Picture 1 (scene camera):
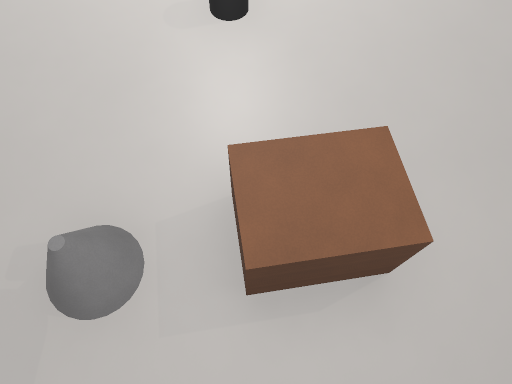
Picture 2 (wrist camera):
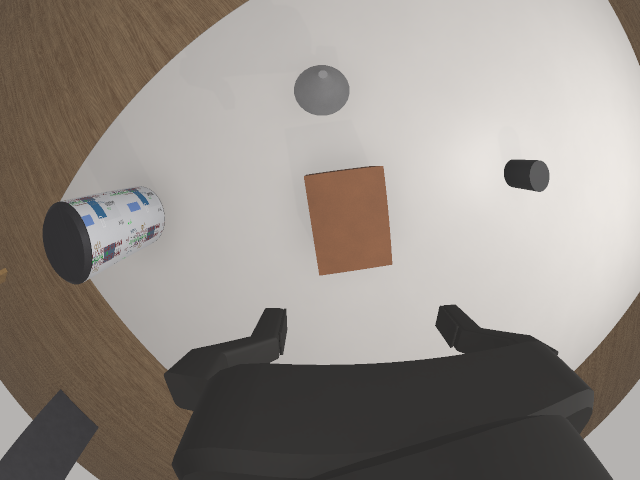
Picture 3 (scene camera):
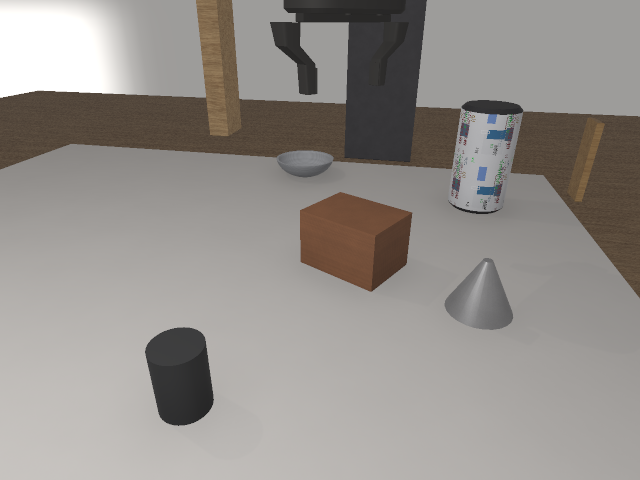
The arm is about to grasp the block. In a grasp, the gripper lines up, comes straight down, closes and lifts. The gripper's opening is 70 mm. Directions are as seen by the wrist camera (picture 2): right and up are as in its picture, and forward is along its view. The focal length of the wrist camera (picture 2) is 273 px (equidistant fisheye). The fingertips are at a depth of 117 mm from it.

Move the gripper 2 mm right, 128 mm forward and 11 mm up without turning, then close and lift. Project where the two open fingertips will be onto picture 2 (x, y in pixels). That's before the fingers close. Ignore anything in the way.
[306, 266] and [382, 266]

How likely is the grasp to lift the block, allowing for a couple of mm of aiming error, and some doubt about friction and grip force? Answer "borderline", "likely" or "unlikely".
unlikely
